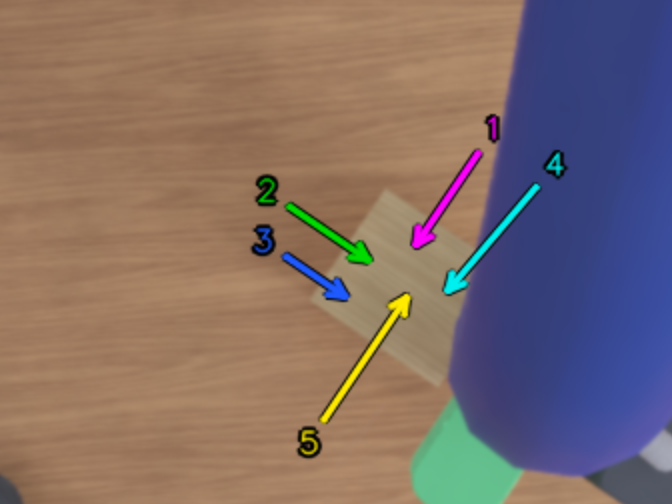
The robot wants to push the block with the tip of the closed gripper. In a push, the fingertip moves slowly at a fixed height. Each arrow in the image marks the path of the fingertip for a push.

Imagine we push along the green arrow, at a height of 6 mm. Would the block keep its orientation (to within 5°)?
Yes
